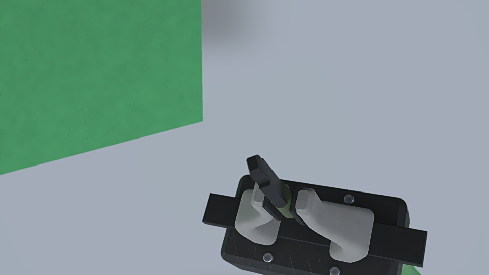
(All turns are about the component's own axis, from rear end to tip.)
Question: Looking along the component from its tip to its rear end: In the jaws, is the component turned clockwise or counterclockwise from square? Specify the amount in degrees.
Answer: counterclockwise, 29.3°
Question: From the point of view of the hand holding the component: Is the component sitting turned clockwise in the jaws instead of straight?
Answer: yes
